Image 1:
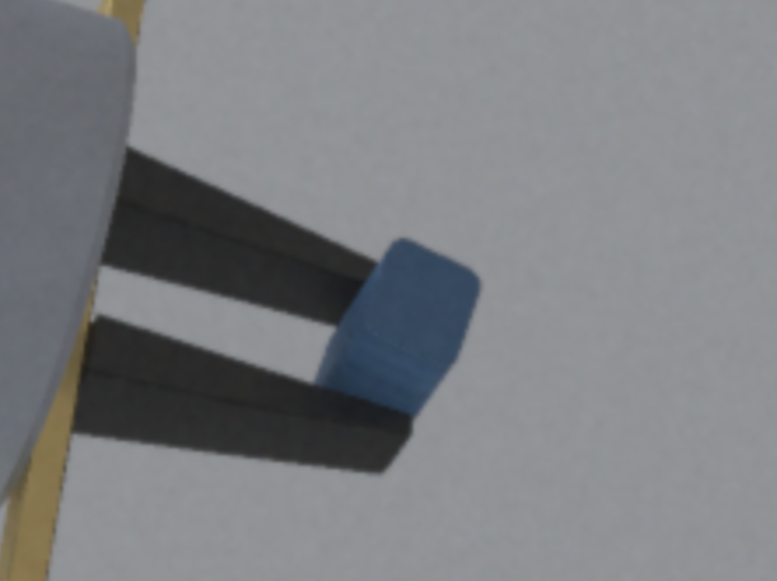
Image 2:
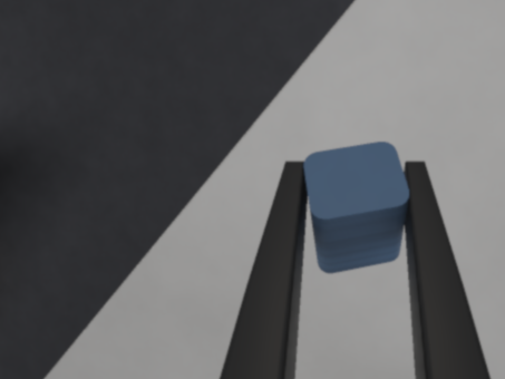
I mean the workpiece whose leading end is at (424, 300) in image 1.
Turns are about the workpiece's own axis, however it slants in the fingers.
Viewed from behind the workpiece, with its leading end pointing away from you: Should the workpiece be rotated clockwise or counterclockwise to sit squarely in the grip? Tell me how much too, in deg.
11.2 degrees clockwise
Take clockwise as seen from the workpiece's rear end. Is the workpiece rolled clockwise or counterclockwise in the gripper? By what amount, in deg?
11.2 degrees counterclockwise
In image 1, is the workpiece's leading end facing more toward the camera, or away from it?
toward
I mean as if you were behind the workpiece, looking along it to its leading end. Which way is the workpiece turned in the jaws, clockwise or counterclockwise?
counterclockwise
